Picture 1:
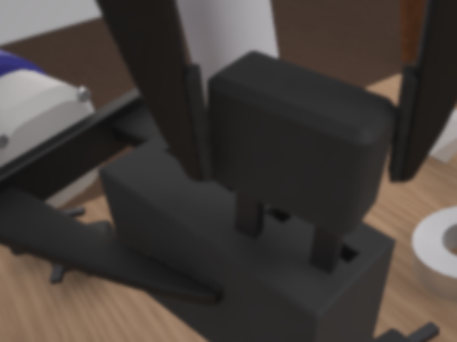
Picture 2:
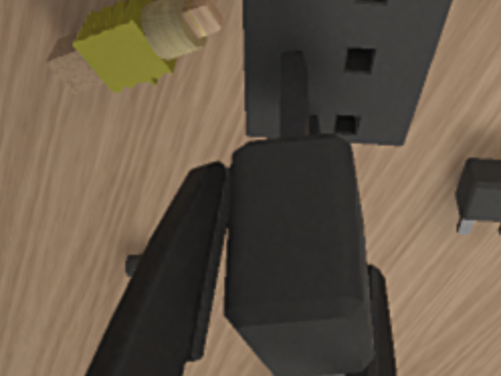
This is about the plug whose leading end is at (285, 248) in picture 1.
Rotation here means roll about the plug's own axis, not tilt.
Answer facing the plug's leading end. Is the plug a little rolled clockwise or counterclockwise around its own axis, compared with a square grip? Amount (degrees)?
28° counterclockwise
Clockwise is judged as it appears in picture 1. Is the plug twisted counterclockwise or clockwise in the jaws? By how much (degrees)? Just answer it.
28° clockwise
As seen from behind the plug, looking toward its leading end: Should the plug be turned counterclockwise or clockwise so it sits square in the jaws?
Counterclockwise
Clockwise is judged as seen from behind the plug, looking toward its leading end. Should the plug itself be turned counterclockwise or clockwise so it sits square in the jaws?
Counterclockwise
